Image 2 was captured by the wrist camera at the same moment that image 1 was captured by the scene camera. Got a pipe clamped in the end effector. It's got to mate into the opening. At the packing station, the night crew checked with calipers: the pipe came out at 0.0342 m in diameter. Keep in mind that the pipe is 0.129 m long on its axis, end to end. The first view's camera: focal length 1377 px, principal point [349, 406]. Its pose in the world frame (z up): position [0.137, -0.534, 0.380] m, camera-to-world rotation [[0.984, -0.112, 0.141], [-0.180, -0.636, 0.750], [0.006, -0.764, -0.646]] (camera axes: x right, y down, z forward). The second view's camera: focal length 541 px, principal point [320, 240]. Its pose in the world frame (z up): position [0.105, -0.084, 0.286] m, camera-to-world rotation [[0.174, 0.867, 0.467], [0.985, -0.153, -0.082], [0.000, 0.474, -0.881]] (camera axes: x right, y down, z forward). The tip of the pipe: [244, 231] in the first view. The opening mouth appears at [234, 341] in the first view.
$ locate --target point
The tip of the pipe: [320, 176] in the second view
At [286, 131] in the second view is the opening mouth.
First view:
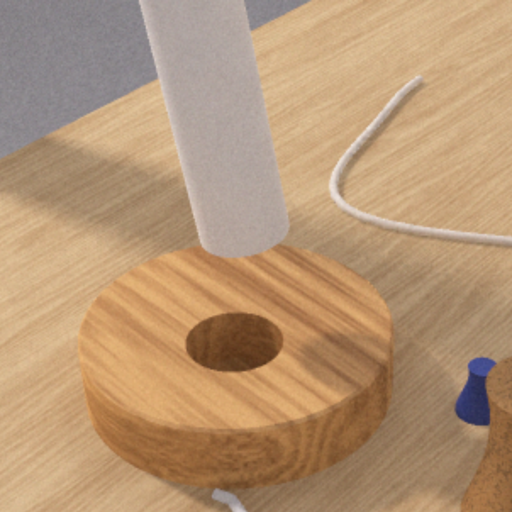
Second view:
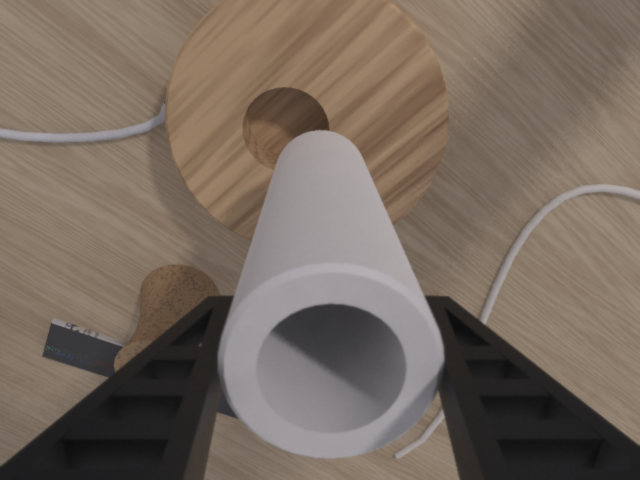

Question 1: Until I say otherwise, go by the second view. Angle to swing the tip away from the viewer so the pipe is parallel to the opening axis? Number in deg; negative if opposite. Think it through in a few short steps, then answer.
If it were straight, the pipe would be seen about 22° from end-on
It's seen about 13° from end-on
Its tail end leans 22 - 13 = 9° toward the viewer, so its tip points away from the viewer
Answer: -9

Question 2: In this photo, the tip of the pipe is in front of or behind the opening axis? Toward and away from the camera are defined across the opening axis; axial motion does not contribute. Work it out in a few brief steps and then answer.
The second view: tip at [320, 176], opening at [286, 131]
The first view: tip at [244, 231], opening at [234, 341]
Let g be the gap along the axis, d the offset away from the second view's camera, and s the offset to the right in the second view
s ≈ 15.4 mm
In the second view it looks 13.7 mm out along the axis: 0.3 g + 0.95 d - 0.1 s = 13.7
In the first view it looks 40.8 mm out along the axis: 0.79 g - 0.12 d + 0.6 s = 40.8
Solving: g = 40.4 mm, d = 3.3 mm
Answer: Behind
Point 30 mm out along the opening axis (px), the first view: [230, 277]
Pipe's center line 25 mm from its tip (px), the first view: [231, 174]
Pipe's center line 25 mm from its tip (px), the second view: [321, 193]
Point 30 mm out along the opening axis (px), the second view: [281, 154]
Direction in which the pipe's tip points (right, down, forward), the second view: [-0.01, -0.34, 0.94]
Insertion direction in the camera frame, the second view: [0.00, -0.47, 0.88]
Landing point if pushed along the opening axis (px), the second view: [320, 142]
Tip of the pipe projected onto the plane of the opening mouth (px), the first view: [249, 318]

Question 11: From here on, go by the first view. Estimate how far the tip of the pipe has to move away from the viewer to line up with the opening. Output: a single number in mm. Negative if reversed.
-14.5
